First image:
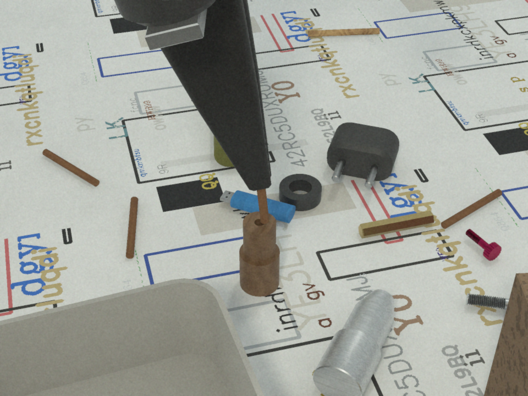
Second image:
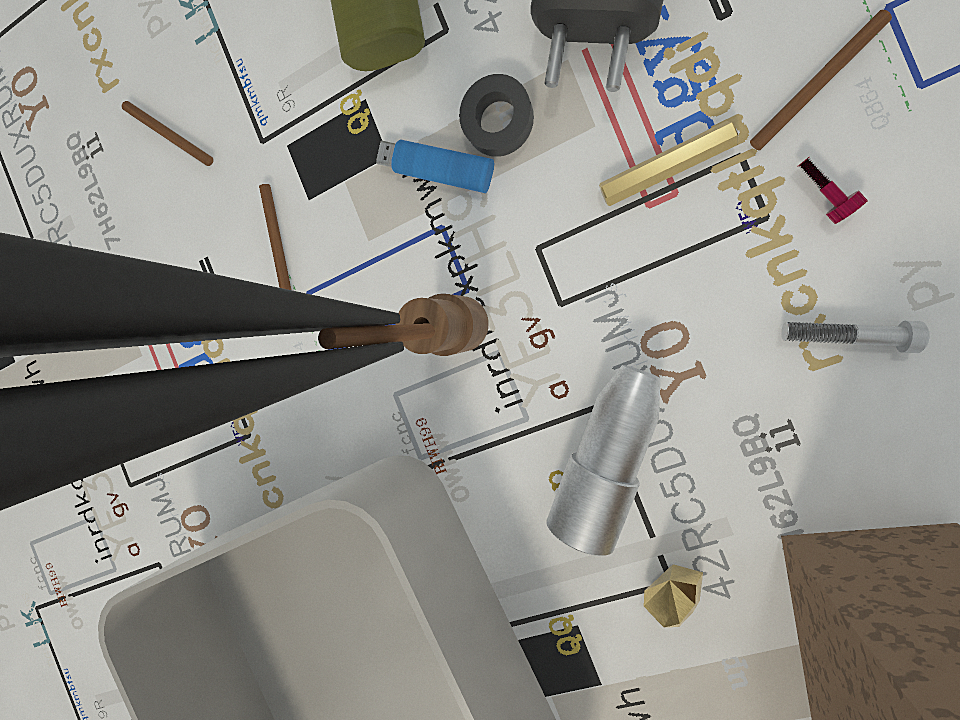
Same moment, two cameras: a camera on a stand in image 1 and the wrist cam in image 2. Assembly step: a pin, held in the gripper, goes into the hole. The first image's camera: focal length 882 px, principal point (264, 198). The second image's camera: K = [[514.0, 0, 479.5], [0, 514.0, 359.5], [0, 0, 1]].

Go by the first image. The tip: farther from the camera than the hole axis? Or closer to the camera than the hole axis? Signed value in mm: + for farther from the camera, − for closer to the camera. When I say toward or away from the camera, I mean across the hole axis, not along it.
-2
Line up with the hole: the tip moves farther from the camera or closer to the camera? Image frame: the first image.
Farther
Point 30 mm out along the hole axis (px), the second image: (375, 328)
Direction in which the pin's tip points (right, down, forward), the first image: [0.09, 0.77, 0.63]
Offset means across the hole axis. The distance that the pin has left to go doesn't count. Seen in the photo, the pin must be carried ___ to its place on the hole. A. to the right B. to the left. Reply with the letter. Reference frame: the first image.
B
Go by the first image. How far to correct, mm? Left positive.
3 mm
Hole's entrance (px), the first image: (259, 222)
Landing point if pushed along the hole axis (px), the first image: (264, 224)
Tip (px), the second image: (427, 331)
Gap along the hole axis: 2 mm
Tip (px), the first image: (264, 220)
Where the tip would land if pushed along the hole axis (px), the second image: (430, 330)
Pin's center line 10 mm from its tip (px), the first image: (263, 205)
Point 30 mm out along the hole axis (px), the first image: (259, 173)
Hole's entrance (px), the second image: (421, 326)
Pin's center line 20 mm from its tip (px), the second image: (392, 333)
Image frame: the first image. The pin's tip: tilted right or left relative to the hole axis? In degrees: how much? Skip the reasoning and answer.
5 deg right
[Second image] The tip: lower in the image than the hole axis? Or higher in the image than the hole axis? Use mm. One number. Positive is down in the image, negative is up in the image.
2
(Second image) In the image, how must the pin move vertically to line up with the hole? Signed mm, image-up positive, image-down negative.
+2 mm
